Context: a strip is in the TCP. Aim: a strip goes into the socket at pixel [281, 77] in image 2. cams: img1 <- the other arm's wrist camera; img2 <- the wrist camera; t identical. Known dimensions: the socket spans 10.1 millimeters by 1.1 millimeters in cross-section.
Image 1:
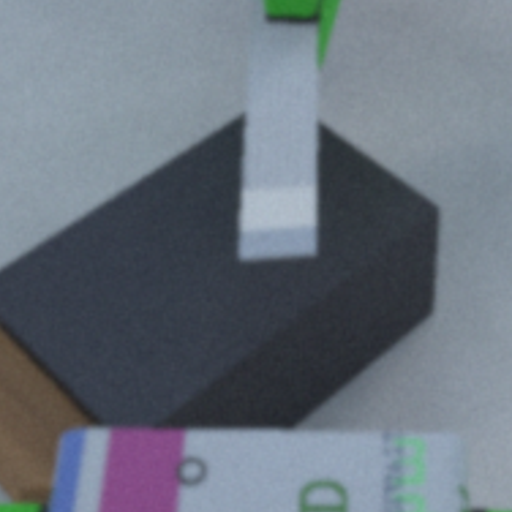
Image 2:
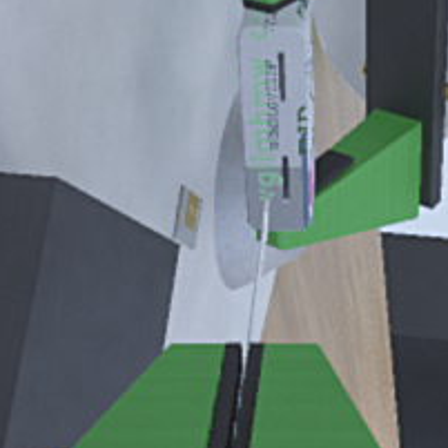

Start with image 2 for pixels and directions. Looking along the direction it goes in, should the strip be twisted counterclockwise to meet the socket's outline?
Yes.
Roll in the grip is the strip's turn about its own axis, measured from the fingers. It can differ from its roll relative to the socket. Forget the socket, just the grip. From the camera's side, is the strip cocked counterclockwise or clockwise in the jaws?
clockwise
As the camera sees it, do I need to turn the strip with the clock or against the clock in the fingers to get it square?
against
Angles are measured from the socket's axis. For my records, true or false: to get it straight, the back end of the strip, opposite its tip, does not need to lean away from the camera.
True
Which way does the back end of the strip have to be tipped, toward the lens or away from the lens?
Toward the lens
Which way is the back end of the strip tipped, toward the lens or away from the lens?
Away from the lens
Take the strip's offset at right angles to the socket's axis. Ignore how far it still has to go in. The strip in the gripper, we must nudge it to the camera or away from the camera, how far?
To the camera, 12.5 mm.
